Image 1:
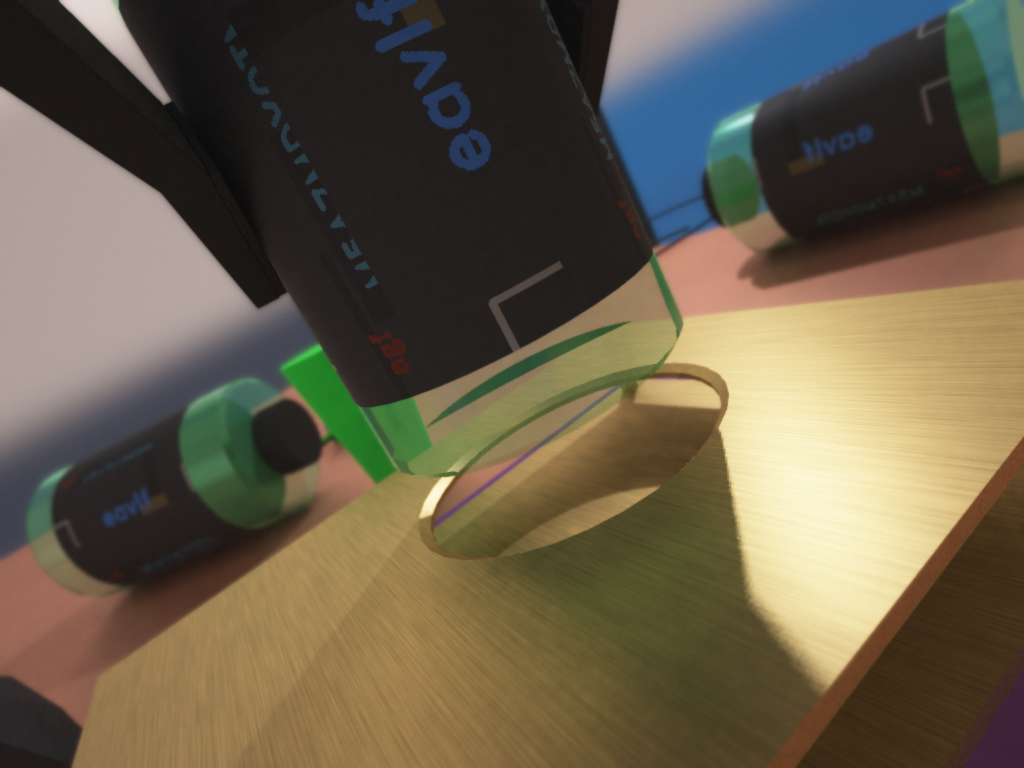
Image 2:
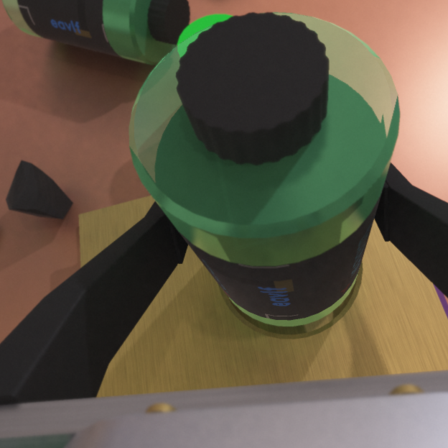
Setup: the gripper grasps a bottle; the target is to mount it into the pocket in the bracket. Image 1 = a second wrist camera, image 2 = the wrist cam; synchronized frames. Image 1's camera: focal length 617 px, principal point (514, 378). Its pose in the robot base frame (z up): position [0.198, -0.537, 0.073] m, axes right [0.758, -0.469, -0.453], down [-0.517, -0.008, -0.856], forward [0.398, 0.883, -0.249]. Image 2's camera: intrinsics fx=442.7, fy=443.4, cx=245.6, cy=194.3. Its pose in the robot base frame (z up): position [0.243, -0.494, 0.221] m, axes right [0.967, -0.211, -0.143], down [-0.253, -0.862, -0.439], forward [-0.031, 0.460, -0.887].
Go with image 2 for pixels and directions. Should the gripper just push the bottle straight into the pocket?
Yes. It's lined up and straight, so slide it straight in.
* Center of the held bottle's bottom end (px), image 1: (536, 390)
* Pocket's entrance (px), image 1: (564, 446)
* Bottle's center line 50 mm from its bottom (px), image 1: (409, 146)
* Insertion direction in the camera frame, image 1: [0.45, 0.86, 0.25]
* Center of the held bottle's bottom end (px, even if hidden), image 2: (286, 253)
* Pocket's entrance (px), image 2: (287, 263)
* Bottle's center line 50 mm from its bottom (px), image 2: (277, 205)
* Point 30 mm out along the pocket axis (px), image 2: (283, 240)
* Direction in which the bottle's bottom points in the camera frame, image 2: [0.14, 0.44, 0.89]
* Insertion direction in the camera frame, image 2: [0.14, 0.44, 0.89]
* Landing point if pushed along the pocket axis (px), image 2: (288, 263)
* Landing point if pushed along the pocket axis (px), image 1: (565, 445)

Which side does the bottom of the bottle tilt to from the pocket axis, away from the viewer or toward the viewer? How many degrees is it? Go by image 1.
0°

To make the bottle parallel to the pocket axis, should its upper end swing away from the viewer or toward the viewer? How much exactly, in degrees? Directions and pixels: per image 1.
0°
